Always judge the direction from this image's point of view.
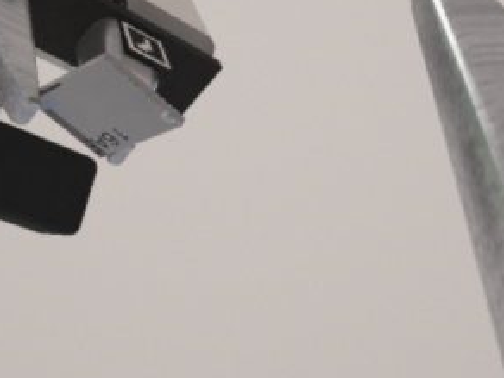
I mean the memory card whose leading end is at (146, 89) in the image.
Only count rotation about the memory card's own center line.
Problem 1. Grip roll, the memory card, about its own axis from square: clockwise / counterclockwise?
clockwise
